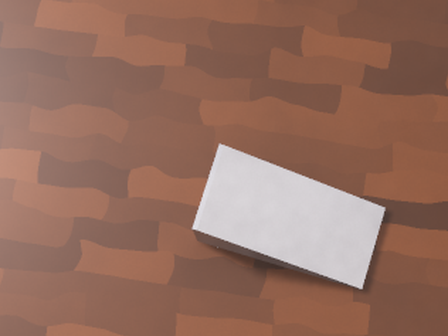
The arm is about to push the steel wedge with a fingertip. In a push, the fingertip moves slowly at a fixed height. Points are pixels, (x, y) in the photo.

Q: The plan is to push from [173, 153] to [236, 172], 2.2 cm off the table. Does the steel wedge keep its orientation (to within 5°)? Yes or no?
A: No
